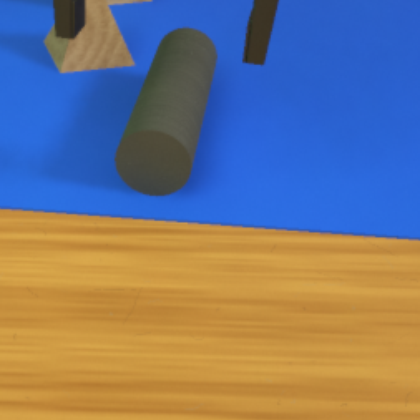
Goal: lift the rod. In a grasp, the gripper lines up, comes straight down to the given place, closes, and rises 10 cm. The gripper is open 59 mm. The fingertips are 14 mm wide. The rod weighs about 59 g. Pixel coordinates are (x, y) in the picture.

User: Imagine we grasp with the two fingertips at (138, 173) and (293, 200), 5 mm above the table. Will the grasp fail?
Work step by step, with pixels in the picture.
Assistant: Way in: a finger hits the rod at (144, 115).
Answer: Yes
